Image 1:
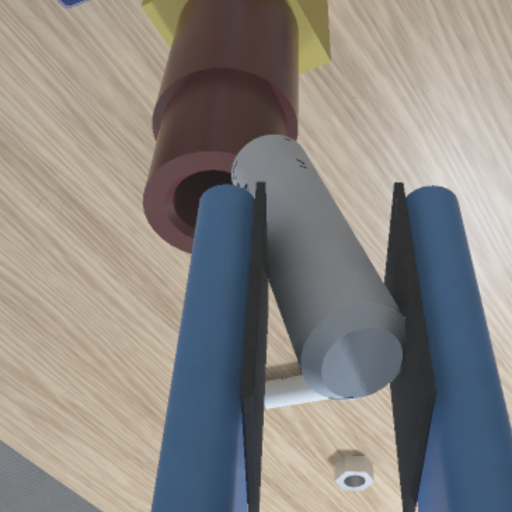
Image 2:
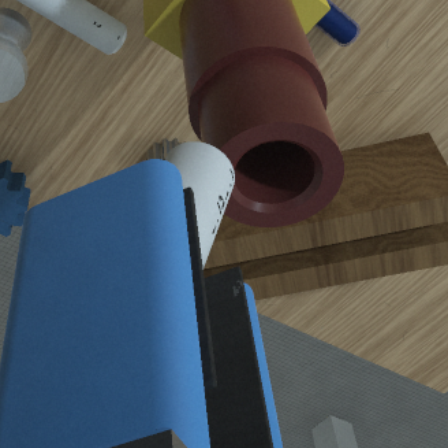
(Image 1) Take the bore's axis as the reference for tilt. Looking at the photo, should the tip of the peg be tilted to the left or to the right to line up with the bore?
To the right.
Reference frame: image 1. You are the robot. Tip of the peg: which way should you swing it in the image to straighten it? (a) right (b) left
a
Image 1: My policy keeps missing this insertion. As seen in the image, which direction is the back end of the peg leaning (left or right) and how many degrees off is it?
Right, 12 degrees
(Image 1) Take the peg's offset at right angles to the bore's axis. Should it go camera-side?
No.
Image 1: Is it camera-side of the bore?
Yes.
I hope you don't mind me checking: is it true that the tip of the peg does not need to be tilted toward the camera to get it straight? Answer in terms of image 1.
No
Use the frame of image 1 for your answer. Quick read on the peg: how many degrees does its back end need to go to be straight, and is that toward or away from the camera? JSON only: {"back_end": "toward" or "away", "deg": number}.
{"back_end": "away", "deg": 15}
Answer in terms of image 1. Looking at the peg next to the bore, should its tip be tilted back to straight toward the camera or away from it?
Its tip should be tilted back toward the camera.
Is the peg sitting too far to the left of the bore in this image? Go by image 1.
No
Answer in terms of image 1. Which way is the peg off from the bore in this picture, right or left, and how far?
Right, 9 mm
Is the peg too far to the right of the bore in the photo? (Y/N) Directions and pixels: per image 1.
Y
